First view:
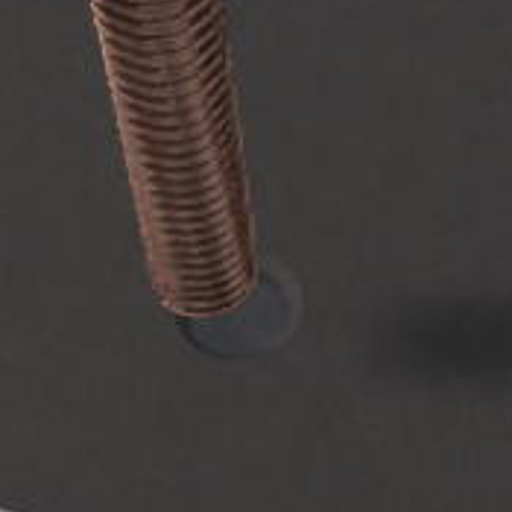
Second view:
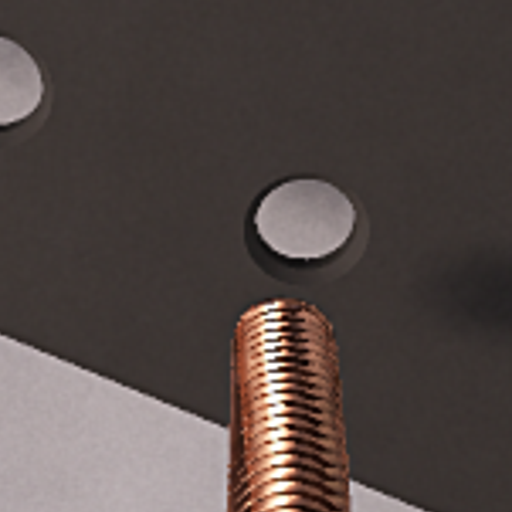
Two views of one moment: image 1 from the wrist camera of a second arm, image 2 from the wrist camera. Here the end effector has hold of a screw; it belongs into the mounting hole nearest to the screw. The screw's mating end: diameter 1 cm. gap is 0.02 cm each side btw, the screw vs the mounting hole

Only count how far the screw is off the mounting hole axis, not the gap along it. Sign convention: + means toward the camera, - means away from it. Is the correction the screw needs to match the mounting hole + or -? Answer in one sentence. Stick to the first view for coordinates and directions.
The correction is -.
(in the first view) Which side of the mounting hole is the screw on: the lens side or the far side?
the lens side
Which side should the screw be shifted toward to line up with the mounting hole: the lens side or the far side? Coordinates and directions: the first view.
the far side
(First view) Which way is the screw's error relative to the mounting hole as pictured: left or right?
Left
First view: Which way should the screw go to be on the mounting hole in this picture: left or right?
right
